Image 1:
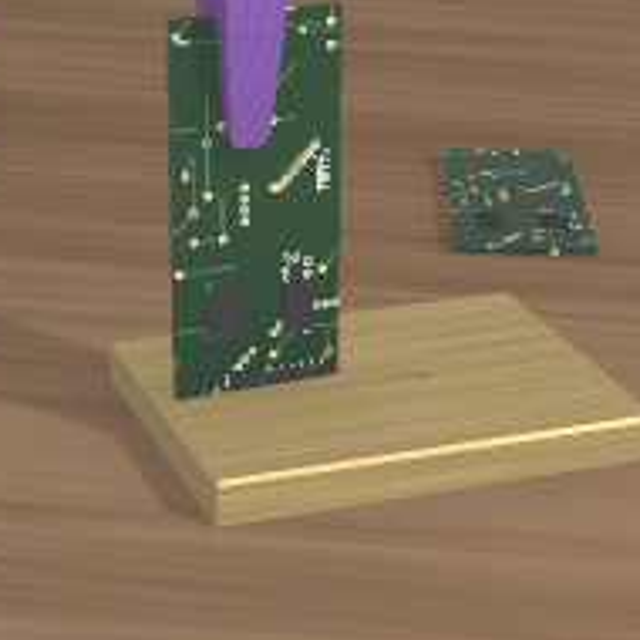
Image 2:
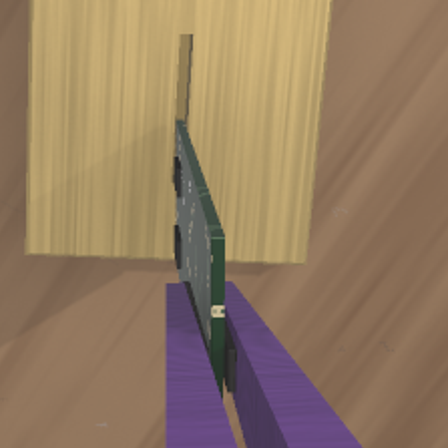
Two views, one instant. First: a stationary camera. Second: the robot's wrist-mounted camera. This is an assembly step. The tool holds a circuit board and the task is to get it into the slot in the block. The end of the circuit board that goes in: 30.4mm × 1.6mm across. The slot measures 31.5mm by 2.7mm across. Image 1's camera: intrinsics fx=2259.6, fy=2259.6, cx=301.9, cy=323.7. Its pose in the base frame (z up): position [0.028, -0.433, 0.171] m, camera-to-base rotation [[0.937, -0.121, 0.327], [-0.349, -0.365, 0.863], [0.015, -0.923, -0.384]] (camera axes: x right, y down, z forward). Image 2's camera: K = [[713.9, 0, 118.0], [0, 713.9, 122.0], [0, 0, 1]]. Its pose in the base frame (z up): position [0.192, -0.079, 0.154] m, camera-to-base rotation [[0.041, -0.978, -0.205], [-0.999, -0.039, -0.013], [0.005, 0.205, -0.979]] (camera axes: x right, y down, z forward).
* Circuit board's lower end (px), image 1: [256, 385]
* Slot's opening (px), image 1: [345, 385]
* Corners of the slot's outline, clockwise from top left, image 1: [258, 393], [424, 370], [430, 376], [263, 399]
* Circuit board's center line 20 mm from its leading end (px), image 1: [256, 278]
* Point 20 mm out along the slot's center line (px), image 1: [347, 279]
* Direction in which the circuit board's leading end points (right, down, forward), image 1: [0.00, 0.93, 0.37]
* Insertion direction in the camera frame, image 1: [-0.01, 0.92, 0.38]
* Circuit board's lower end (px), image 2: [179, 189]
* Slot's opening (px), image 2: [182, 110]
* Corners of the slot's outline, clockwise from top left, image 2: [180, 33], [193, 34], [184, 183], [171, 182]
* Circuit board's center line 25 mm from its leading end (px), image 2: [189, 232]
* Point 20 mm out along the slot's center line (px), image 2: [192, 130]
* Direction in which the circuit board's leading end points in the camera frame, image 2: [0.02, -0.21, 0.98]
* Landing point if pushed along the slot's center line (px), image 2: [178, 186]
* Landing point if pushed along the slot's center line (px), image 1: [256, 397]
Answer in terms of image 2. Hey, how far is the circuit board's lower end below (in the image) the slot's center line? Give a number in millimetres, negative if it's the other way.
17
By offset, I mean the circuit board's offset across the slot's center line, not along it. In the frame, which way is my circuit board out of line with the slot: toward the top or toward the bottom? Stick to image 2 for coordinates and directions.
bottom
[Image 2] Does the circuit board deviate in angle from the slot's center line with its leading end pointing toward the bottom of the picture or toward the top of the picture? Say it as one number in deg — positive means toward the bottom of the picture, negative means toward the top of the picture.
0
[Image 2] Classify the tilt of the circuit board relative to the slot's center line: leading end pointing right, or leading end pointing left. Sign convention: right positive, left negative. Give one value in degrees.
1
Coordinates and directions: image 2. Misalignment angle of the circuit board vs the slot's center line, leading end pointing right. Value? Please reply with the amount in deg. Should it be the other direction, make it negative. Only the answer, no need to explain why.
1
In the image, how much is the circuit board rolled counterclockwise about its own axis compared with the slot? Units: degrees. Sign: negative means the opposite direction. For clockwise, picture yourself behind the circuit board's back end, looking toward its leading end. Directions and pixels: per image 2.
3
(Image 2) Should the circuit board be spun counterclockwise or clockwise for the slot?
Clockwise
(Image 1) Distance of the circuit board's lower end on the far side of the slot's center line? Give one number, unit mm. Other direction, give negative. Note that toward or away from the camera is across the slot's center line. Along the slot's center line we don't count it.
-6
